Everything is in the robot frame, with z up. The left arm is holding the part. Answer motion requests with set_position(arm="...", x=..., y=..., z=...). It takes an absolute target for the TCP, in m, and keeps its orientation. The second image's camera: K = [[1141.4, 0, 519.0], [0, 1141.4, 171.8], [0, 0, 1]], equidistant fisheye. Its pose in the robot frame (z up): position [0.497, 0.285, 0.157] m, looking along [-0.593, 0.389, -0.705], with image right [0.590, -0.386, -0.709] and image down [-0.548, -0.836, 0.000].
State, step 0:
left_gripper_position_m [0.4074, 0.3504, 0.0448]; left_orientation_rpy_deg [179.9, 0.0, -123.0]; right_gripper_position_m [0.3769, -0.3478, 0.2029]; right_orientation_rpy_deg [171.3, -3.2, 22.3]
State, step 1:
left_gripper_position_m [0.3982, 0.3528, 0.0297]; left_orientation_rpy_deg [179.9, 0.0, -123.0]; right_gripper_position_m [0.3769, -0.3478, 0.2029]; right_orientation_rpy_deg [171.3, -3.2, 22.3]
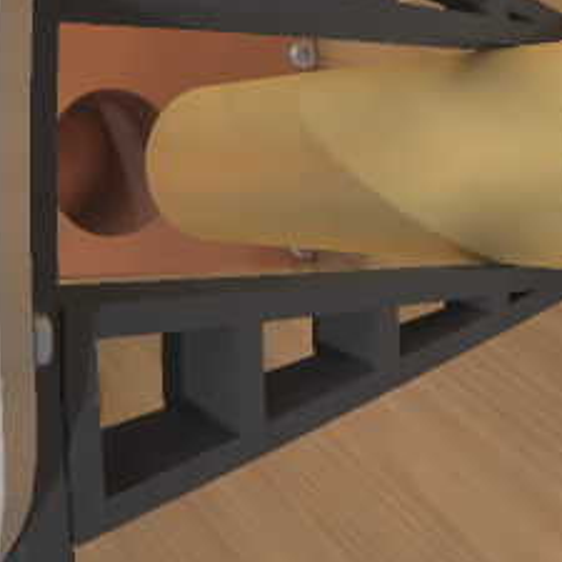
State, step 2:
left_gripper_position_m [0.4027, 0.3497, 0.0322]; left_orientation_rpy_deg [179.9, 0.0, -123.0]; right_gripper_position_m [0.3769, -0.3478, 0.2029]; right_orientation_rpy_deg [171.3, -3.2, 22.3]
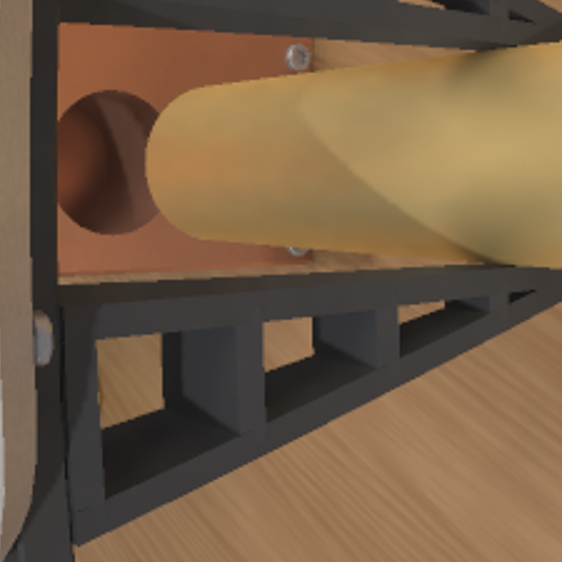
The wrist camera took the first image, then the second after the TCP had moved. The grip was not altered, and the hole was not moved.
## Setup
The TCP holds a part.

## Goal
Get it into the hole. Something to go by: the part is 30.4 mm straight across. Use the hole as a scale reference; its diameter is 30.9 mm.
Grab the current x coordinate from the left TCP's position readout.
0.4027 m
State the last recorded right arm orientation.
[171.3, -3.2, 22.3]
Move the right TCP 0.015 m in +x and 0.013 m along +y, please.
set_position(arm="right", x=0.3919, y=-0.3348, z=0.2029)
